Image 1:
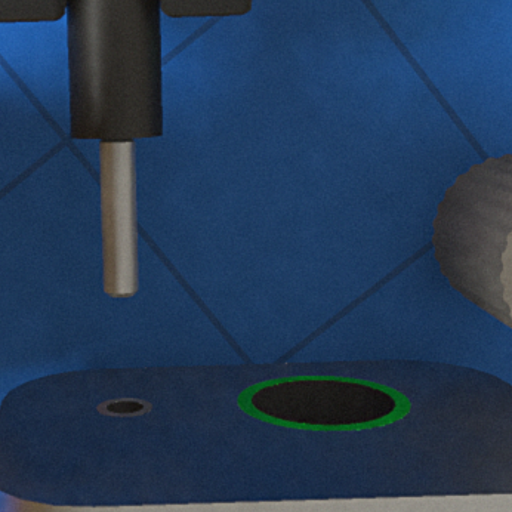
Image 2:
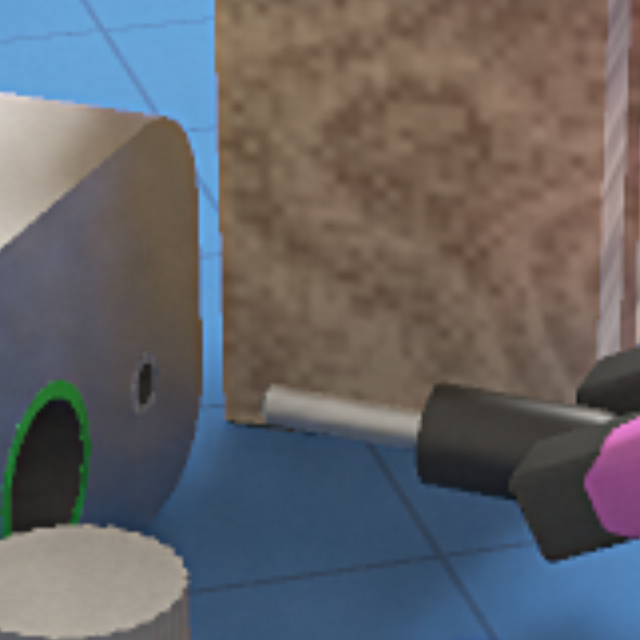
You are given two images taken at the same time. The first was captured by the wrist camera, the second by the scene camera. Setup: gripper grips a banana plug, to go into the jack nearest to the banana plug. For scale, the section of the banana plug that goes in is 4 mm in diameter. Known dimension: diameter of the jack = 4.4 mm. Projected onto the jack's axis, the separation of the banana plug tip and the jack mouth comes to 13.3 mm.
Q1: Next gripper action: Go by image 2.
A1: It's lined up and straight, so push it straight in.
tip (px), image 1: (121, 295)
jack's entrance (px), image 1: (124, 407)
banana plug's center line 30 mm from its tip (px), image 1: (113, 26)
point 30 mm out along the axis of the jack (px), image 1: (116, 148)
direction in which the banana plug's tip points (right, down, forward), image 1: [0.03, 0.99, 0.14]
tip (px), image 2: (265, 403)
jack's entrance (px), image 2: (144, 383)
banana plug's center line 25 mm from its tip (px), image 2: (501, 445)
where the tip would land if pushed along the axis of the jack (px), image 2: (144, 382)
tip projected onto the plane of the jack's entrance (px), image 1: (124, 407)
